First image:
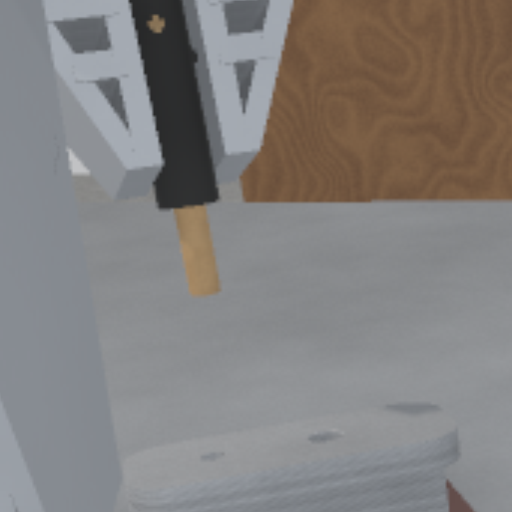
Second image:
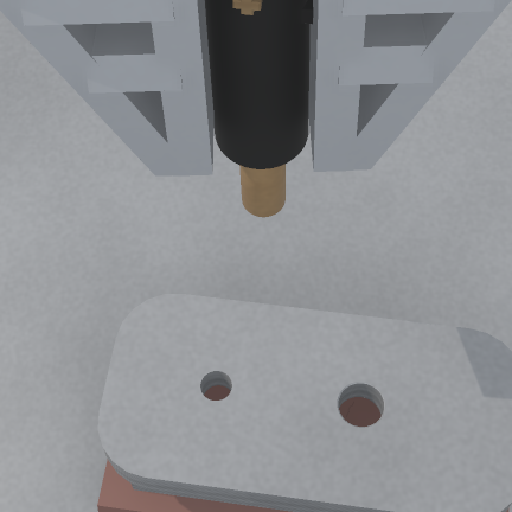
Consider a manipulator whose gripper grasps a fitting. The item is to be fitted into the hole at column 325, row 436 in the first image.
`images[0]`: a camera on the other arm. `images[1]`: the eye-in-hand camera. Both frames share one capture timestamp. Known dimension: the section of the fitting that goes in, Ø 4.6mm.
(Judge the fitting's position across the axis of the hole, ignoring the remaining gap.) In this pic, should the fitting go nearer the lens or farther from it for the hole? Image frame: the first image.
Nearer

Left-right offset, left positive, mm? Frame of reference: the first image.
13.8 mm

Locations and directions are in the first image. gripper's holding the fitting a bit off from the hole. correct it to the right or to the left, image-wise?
to the right

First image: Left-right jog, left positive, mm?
-13.8 mm
